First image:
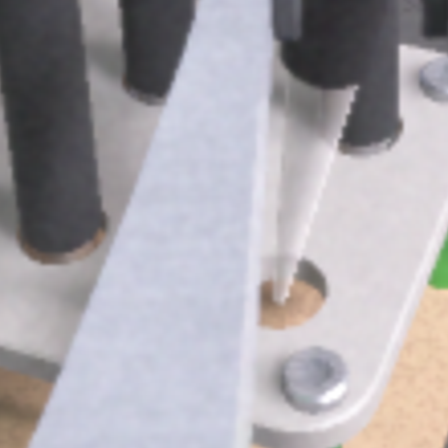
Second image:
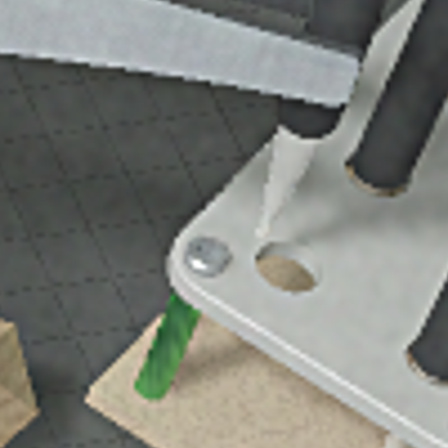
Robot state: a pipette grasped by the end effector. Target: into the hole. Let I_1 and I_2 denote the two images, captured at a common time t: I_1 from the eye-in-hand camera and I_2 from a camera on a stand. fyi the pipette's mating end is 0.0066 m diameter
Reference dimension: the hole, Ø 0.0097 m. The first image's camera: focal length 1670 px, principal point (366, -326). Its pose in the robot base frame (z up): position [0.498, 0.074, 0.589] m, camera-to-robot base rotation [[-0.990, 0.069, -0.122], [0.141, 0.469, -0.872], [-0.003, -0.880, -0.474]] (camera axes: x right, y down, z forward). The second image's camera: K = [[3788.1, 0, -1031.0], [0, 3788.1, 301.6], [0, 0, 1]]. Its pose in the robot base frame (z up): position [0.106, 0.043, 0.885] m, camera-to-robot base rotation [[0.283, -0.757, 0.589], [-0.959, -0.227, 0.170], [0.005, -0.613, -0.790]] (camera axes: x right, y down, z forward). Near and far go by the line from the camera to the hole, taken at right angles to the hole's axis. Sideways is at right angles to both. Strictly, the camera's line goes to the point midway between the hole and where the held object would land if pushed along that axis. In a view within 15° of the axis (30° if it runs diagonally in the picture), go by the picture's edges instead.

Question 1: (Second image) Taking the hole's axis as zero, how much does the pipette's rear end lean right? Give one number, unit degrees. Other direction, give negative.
-1
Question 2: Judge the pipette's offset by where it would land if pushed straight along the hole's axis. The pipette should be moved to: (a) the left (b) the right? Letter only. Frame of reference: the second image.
b
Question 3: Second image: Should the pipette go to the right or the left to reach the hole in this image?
The right
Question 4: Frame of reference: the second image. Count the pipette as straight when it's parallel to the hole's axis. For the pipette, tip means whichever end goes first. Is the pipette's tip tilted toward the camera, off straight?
No.
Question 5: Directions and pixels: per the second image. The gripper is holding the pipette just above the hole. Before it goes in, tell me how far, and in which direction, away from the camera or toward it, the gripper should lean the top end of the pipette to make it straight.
9 degrees, away from the camera
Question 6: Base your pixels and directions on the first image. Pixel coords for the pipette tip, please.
(278, 297)
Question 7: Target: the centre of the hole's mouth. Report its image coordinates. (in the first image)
(280, 290)
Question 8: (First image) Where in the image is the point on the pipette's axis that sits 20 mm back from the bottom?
(307, 153)
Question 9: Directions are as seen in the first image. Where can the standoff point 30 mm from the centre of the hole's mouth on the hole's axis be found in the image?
(271, 64)
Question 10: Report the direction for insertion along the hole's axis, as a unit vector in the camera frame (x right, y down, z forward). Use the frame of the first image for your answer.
[0.00, 0.88, 0.47]
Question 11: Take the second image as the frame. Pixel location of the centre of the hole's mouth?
(289, 266)
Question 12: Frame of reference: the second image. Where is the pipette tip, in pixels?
(262, 234)
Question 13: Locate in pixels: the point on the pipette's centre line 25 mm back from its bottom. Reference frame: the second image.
(297, 141)
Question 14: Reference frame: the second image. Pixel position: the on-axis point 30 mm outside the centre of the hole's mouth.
(349, 133)
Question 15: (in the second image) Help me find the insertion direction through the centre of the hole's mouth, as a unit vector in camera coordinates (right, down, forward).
[0.00, 0.61, 0.79]
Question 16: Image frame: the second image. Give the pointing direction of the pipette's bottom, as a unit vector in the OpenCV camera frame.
[0.10, 0.50, 0.86]
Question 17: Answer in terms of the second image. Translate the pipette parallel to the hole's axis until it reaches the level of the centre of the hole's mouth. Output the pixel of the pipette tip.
(252, 255)
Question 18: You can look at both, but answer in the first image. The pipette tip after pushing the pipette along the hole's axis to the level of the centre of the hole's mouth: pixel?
(280, 333)
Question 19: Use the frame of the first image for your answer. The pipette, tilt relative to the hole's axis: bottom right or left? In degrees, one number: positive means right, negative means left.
-9
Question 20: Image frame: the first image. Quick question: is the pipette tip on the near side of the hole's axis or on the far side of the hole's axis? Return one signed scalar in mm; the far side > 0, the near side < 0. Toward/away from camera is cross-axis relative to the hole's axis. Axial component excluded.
-5.3
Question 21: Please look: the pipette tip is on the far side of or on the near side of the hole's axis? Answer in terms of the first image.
near side
